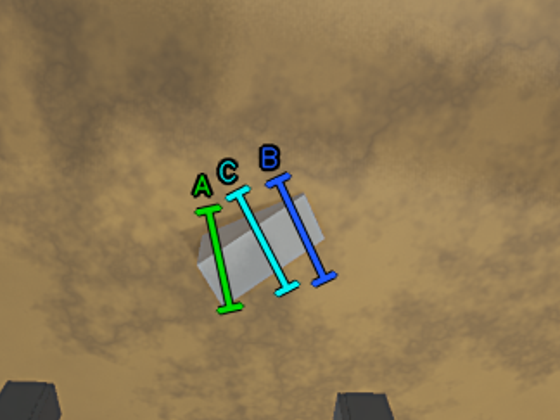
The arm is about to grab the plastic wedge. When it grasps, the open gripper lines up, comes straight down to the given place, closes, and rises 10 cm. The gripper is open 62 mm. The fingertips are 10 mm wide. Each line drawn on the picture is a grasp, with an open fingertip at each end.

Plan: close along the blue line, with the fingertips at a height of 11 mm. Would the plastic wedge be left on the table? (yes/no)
yes
